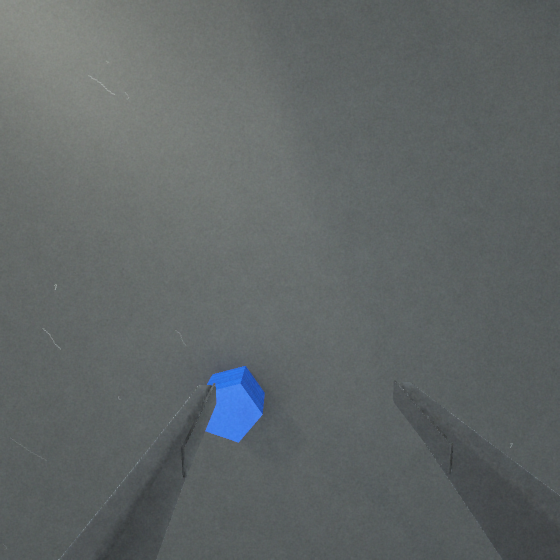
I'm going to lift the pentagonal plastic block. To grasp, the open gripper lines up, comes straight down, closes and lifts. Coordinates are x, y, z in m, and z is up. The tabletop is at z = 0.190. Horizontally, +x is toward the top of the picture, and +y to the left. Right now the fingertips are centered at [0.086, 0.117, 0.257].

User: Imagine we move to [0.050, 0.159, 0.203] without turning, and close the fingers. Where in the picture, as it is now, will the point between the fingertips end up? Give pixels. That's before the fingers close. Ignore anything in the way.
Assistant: [235, 395]

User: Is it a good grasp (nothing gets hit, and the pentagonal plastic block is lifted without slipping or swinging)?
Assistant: Yes
